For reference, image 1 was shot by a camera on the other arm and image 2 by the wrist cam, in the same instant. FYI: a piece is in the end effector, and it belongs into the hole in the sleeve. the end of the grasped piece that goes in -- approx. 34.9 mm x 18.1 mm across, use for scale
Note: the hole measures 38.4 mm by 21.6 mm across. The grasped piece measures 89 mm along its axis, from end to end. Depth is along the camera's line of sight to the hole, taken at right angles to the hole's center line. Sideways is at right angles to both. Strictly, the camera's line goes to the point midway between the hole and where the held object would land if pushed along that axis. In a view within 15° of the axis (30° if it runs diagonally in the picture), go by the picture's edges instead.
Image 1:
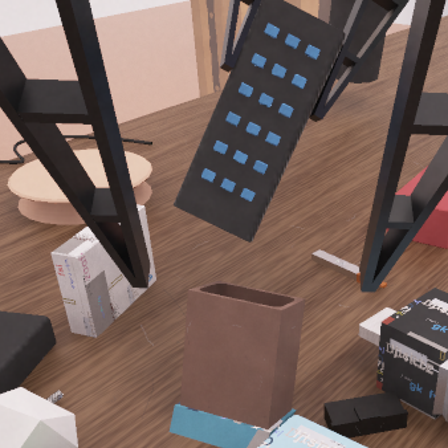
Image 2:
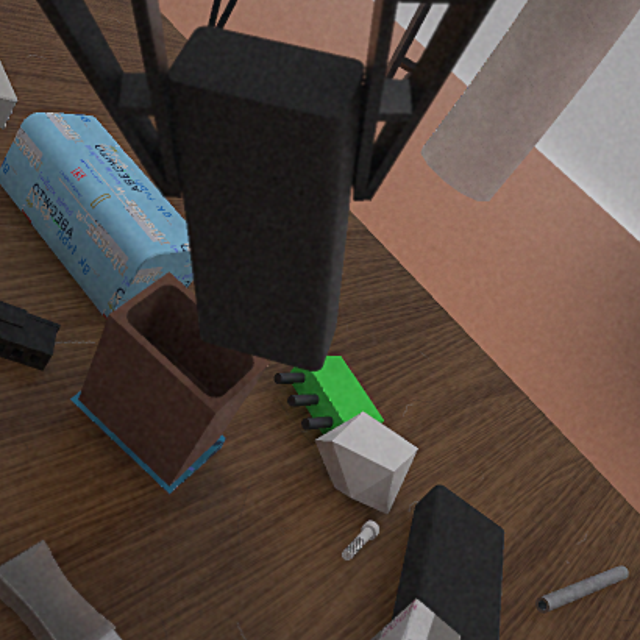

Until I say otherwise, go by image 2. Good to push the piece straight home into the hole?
No. Swing the piece's rear end 18° right and 9° away from the camera, pivoting on its tip. Turn it 20° clockwise, as seen from its rear end. Move the piece 18 mm left and 4 mm away from the camera. Then push it straight in.

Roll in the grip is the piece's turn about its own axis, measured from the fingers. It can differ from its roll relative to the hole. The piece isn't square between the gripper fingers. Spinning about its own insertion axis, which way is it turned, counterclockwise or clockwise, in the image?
clockwise

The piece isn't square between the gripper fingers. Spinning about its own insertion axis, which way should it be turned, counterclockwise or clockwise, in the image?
counterclockwise
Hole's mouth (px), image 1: (247, 294)
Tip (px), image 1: (213, 224)
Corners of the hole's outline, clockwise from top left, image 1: (195, 289), (220, 282), (298, 298), (278, 308)
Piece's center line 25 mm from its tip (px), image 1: (238, 168)
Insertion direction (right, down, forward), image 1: [-0.12, 0.94, 0.31]
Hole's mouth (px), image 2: (191, 339)
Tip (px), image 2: (268, 330)
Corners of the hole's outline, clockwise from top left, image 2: (120, 315), (169, 280), (259, 362), (215, 403)
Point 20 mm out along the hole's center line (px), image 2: (210, 302)
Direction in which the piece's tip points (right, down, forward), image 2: [-0.05, 0.60, 0.80]
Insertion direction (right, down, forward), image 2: [-0.39, 0.58, 0.72]
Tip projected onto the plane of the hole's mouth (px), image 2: (238, 378)
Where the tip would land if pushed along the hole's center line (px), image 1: (208, 286)

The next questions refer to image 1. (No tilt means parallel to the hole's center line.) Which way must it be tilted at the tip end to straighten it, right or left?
right
